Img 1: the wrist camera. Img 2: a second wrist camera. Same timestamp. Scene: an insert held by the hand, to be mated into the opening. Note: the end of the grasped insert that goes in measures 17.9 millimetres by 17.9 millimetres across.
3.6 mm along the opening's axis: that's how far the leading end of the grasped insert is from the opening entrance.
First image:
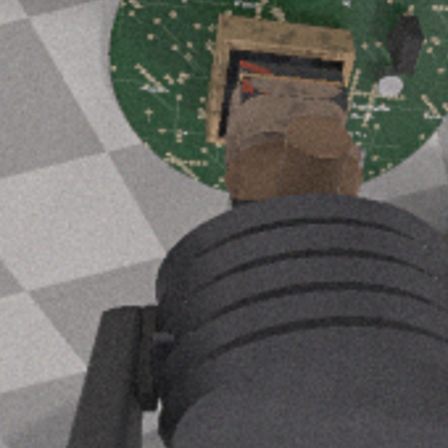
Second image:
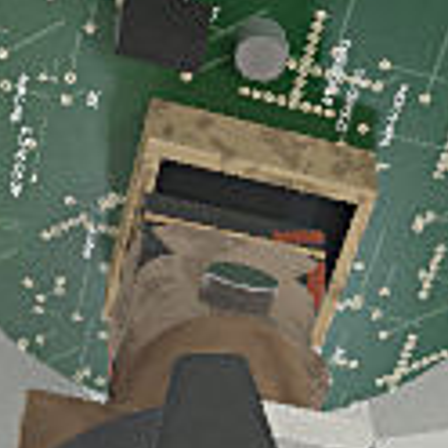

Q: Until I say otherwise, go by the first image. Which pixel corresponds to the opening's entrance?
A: (279, 100)
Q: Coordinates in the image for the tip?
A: (283, 103)
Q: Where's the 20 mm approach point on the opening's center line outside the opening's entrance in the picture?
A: (290, 174)
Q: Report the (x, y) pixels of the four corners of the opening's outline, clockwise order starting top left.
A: (230, 48), (345, 61), (323, 146), (216, 138)
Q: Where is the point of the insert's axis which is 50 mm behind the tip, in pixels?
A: (315, 318)
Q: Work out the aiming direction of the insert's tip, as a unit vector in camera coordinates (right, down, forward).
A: [-0.20, -0.76, 0.62]
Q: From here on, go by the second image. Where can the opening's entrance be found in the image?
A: (236, 260)
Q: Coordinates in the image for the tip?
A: (215, 277)
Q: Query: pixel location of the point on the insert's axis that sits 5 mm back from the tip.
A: (215, 309)
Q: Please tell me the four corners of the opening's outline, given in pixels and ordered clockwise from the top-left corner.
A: (161, 157), (358, 204), (304, 353), (120, 314)
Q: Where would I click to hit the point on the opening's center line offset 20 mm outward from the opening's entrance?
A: (235, 389)
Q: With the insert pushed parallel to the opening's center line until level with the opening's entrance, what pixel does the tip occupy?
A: (216, 255)
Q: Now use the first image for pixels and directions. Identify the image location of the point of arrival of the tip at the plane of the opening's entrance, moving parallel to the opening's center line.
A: (281, 91)
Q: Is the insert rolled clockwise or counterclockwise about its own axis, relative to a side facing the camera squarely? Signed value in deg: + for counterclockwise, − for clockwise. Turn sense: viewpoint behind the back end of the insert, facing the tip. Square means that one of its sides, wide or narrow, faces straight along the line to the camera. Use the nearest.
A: -15.3
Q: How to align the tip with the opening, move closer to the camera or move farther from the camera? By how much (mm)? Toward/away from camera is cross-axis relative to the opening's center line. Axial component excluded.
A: Farther, 2.1 mm
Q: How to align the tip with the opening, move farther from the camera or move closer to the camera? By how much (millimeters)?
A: Farther, 2.1 mm
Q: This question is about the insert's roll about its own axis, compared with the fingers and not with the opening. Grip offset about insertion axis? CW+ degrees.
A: +12.2°
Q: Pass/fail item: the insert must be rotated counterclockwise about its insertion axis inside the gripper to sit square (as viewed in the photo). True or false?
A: True
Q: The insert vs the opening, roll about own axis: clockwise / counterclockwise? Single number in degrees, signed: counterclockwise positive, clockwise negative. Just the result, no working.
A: 0.4
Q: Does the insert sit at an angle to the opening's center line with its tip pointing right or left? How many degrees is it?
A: 0.0°
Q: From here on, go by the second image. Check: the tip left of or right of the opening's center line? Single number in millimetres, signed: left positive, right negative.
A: 2.1
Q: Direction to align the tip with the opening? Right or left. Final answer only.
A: Right
